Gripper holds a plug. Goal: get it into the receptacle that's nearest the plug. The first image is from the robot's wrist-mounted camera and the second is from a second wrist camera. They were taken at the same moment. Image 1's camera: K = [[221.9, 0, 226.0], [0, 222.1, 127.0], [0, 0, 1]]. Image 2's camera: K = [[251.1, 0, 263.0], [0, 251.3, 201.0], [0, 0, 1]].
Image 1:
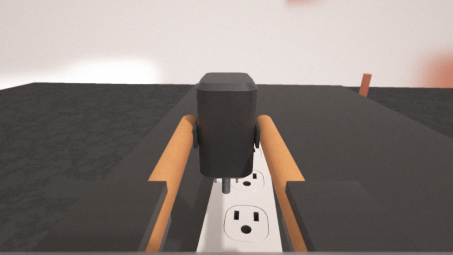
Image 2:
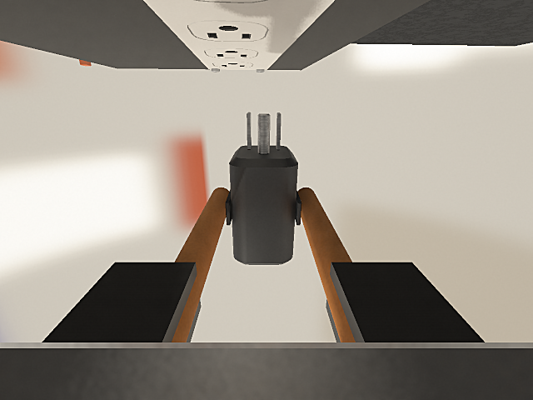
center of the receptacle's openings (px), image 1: (246, 221)
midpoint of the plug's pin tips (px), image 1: (226, 185)
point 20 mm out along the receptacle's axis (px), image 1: (247, 196)
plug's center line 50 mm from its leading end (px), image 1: (226, 102)
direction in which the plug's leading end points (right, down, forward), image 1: [-0.01, 0.92, 0.38]
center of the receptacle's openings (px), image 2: (229, 32)
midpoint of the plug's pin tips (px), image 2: (263, 113)
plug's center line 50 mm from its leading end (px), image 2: (263, 224)
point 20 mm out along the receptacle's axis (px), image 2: (231, 93)
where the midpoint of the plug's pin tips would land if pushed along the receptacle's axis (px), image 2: (264, 33)
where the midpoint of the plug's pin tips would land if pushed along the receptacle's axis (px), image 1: (226, 221)
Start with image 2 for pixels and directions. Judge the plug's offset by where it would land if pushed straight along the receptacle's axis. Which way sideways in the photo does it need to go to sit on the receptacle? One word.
left
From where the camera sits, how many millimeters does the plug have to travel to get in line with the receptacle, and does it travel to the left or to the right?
12.6 mm, to the left
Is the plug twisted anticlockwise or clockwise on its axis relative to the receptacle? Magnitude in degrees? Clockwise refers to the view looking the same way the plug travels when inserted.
anticlockwise, 5°
